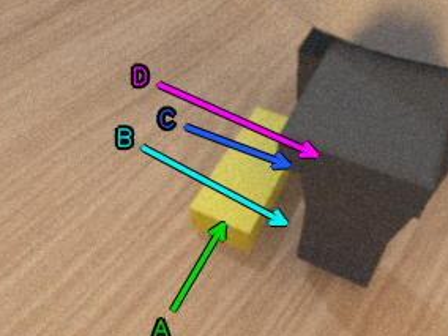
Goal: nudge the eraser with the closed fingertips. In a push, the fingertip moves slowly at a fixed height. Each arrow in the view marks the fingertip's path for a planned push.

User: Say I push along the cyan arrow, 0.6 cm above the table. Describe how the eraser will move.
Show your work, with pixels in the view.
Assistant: The push goes from (143, 148) to (284, 222).
In the view, it goes mostly right.
The center of mass is at (252, 172).
The push's line passes below the center of mass.
Pushing right, below the center of mass, turns it counterclockwise.
Answer: It slides, and turns counterclockwise by about 60° (seen from above).
